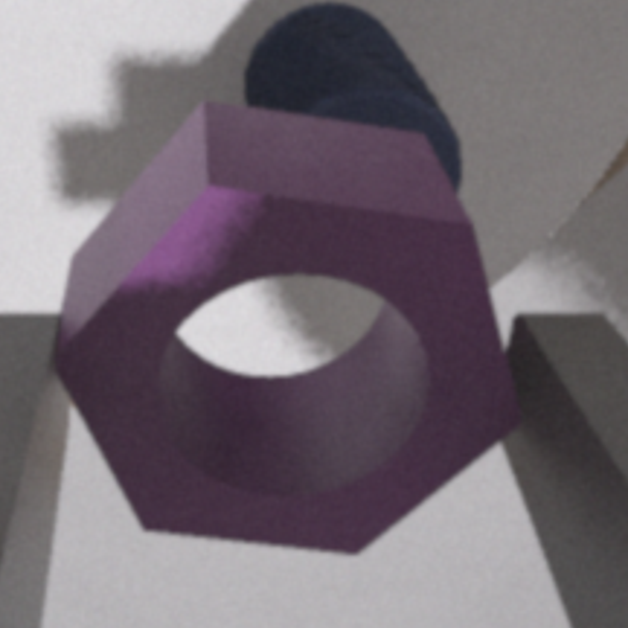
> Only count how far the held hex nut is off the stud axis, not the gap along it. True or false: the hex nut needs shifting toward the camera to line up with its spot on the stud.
True

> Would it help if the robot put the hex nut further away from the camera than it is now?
No

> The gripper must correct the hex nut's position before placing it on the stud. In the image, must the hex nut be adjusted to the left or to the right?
To the right

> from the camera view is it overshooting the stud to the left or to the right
to the left
